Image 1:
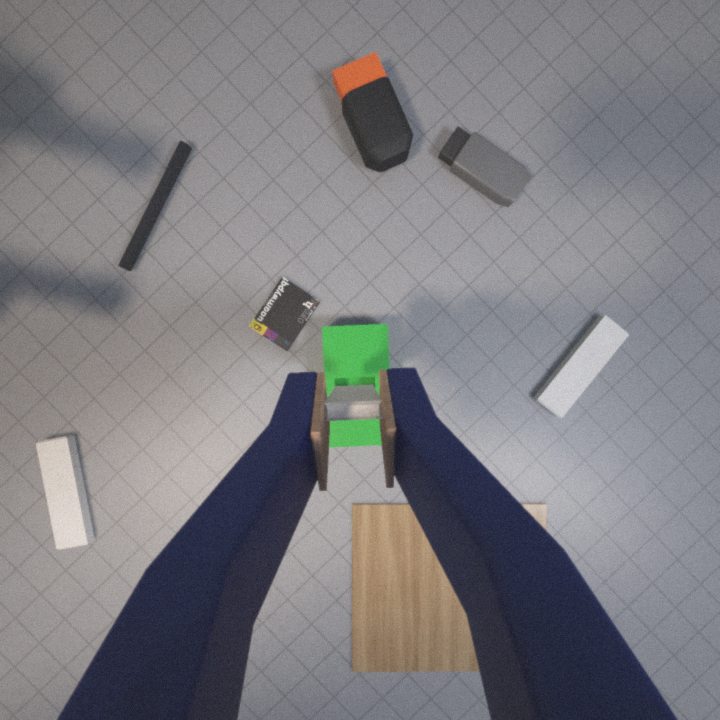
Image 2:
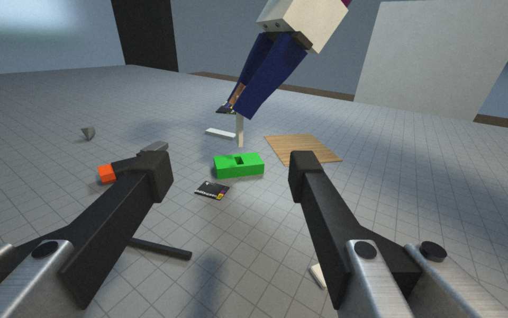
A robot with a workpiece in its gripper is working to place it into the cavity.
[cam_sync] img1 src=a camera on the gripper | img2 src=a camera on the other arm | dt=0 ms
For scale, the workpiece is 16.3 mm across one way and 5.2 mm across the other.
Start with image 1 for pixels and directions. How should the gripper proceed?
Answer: It's lined up and straight, so guide it straight in.
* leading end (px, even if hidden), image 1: x=354, y=391
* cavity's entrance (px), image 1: x=355, y=386
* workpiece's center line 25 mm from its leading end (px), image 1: x=354, y=397
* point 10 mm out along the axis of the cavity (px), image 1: x=354, y=388
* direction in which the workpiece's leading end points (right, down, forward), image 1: [-0.01, -0.01, 1.00]
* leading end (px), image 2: x=239, y=144
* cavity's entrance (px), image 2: x=238, y=160
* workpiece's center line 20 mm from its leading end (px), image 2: x=239, y=129
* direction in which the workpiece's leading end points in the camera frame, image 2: [-0.04, 0.87, 0.50]
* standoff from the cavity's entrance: 22 mm
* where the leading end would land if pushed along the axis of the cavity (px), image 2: x=239, y=160
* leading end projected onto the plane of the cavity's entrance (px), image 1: x=354, y=386
